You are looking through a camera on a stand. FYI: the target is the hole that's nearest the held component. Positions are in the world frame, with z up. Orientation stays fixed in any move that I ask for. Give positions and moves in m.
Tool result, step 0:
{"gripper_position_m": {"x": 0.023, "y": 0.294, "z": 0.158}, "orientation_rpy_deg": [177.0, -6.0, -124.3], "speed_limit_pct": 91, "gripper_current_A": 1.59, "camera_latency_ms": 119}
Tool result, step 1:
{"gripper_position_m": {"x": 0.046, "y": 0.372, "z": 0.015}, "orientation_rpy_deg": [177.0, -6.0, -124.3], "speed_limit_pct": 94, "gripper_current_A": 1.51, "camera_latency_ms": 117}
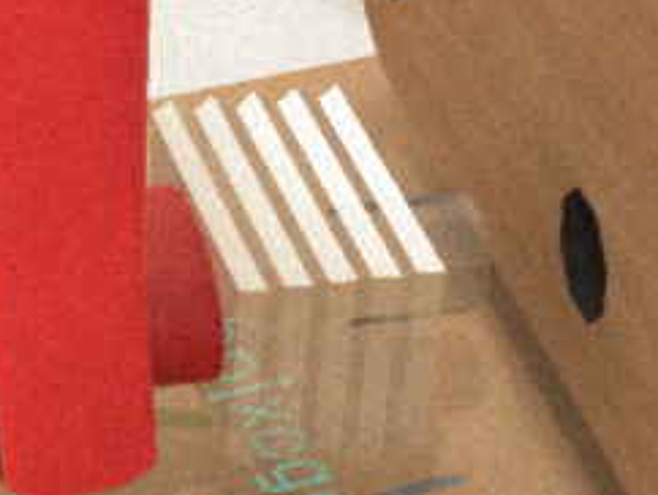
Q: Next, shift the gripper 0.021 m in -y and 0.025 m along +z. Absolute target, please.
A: {"x": 0.046, "y": 0.351, "z": 0.040}
